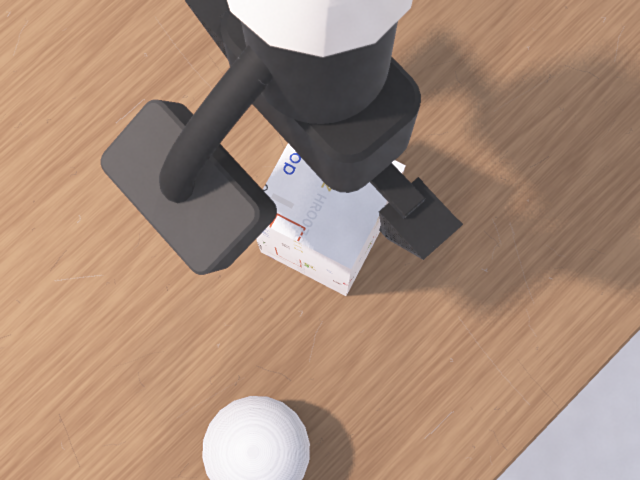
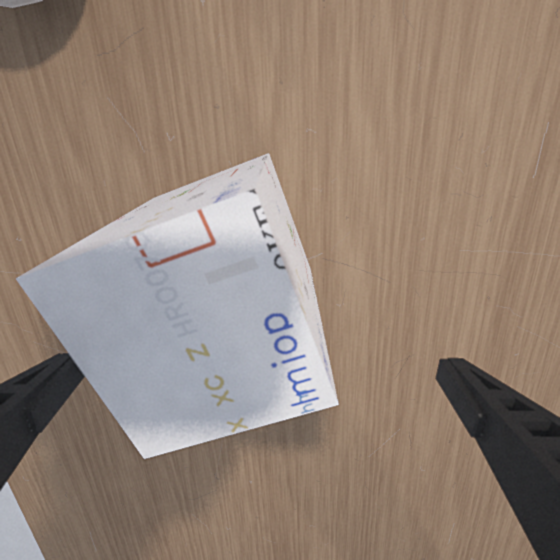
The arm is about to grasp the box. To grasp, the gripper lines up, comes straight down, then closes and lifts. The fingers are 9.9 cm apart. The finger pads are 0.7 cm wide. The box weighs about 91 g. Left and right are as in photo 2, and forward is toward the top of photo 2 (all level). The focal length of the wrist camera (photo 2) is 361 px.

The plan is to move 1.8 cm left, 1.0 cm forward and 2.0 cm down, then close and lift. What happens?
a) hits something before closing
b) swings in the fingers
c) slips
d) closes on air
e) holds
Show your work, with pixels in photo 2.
Open fingertips: (52, 299) and (361, 302)
Their height above the table: 7.3 cm
Way in: clear.
The fingers overlap it by 2.7 cm from their tips.
Width at the pads: 6.5 cm
Once gripped, the pads press on it about 20° from head-on.
Weight: about 91 g
Center of mass: (220, 272), 0.1 cm horizontally from the middle of where it's gripped
The pads can hold that.
Answer: e

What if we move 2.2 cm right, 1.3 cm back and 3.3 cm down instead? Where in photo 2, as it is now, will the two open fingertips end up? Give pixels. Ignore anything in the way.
(192, 339) and (454, 342)

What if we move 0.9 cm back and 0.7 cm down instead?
(102, 375) and (423, 379)

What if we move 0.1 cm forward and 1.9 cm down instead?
(112, 326) and (414, 330)
